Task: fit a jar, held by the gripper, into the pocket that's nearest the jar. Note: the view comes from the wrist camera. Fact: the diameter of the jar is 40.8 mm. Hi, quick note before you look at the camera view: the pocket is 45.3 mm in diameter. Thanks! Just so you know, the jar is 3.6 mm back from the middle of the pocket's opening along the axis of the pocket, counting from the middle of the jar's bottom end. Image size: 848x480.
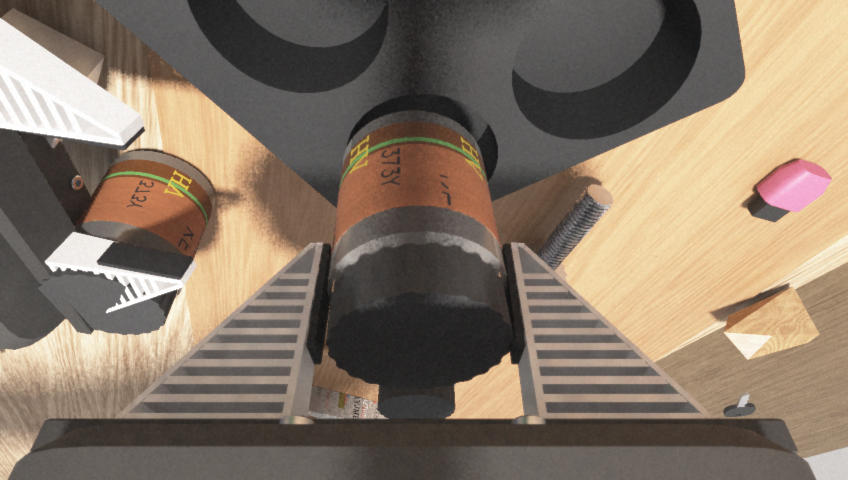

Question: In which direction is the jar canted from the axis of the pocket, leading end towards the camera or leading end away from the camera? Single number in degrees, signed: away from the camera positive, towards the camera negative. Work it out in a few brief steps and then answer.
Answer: If it were straight, the jar would be seen about 42° from end-on
It's seen about 38° from end-on
Its tail end leans 42 - 38 = 4° towards the camera, so its leading end points away from the camera
Final answer: 4
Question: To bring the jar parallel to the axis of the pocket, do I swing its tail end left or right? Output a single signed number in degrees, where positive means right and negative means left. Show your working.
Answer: Leading end at (412, 167)
50 mm back along its center line: (418, 308)
If it were straight, that would be at (409, 315)
The difference has a component of 9.1 px right
At about 4.44 px/mm, that's 9.1 / 4.44 = 2.0 mm
Its tail end leans asin(2.0 / 50) = 2° that way, so its leading end points left
Final answer: -2
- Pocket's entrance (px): (422, 159)
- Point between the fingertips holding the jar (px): (417, 253)
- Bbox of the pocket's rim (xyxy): [346, 94, 497, 211]
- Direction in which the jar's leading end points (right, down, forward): [-0.04, -0.73, 0.68]
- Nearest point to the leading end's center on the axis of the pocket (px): (422, 168)
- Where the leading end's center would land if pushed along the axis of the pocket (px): (412, 159)
